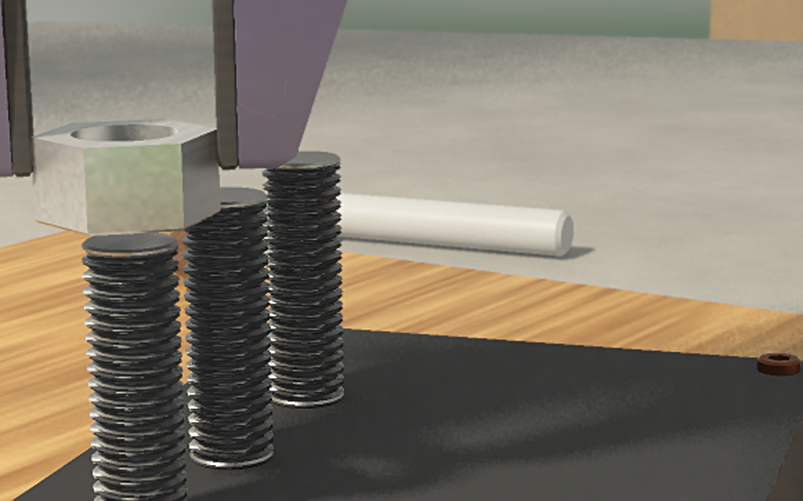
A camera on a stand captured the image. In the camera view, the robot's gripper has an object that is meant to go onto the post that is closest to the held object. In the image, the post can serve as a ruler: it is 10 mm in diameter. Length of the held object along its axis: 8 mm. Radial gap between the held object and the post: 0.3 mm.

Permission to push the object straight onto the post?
Yes. It's lined up and straight, so slide it straight on.
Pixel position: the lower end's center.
[128, 217]
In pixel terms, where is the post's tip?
[129, 240]
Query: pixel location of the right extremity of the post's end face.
[177, 238]
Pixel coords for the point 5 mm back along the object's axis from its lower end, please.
[126, 168]
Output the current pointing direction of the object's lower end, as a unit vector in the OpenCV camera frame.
[0.02, 0.96, 0.29]
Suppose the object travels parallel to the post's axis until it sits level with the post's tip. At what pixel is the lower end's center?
[129, 240]
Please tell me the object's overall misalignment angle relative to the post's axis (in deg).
0°
